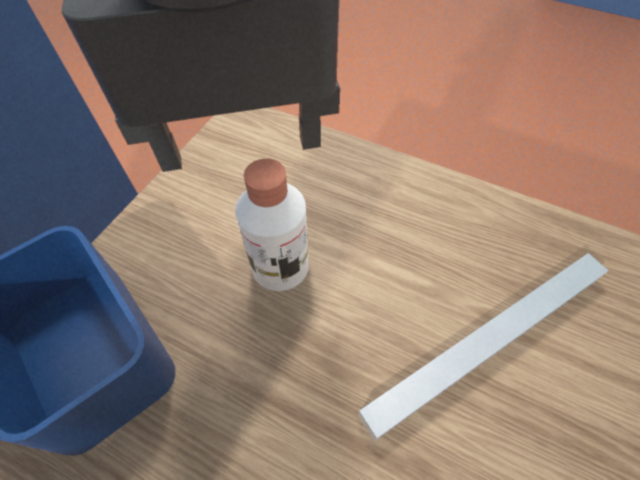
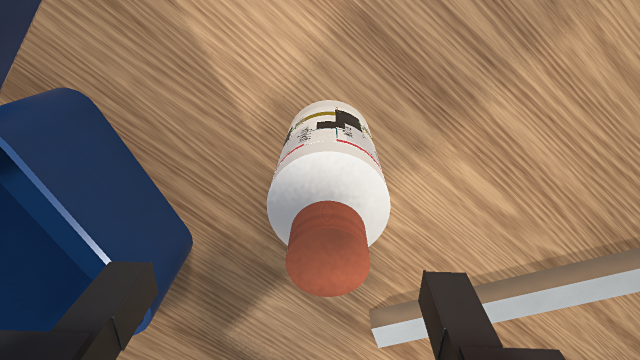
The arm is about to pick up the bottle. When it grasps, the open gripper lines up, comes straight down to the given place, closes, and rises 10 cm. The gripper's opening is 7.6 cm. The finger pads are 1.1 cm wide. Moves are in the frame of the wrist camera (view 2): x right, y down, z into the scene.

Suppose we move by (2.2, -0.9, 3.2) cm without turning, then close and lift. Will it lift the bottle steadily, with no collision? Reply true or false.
true
